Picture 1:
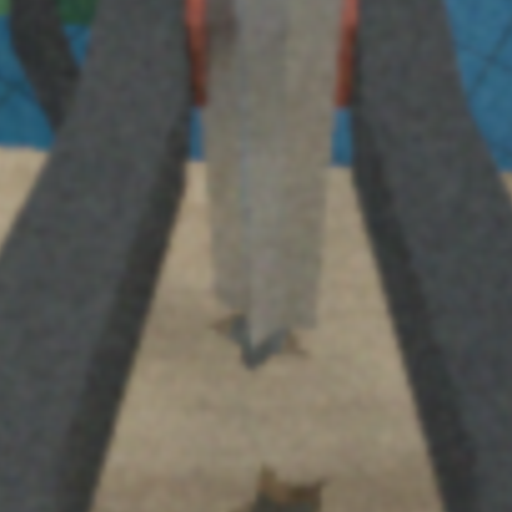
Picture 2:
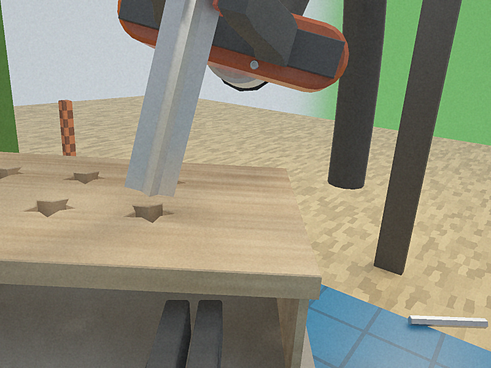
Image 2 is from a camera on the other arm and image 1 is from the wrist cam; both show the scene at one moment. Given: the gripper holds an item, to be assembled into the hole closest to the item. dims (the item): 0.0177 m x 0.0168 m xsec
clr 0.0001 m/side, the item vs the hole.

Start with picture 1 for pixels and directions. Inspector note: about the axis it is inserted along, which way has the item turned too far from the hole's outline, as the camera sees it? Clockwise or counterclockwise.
clockwise
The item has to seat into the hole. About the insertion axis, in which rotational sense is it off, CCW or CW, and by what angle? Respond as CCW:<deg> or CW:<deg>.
CW:6.2
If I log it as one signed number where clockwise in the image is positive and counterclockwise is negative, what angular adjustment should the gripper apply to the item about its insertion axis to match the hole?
-6.2°
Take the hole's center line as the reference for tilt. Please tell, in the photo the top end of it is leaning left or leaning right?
left
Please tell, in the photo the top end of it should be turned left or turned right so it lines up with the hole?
right
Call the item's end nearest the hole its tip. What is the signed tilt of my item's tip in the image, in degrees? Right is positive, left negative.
8.3°
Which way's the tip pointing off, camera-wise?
Away from the camera.
